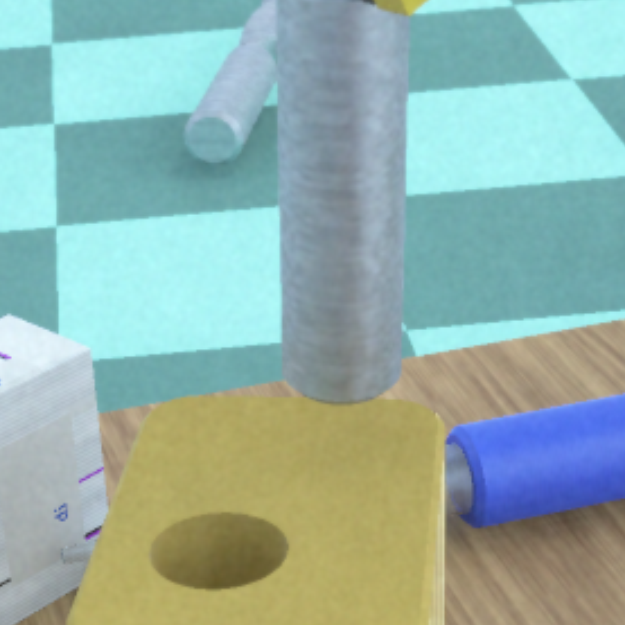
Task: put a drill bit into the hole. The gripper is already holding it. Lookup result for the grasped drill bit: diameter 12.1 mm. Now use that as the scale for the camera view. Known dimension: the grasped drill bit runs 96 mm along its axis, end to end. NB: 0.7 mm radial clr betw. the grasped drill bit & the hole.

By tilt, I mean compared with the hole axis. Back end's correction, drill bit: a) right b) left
b
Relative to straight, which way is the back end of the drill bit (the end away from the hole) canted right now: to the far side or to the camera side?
Camera side
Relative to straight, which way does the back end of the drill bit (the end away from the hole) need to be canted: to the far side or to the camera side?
Far side
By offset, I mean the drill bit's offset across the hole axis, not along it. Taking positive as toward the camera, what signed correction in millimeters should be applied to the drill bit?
+17.6 mm
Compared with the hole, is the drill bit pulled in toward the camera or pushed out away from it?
Pushed out
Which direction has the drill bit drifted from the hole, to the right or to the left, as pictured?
It has drifted to the right.
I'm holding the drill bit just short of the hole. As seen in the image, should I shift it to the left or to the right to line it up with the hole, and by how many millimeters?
To the left, 13.0 mm
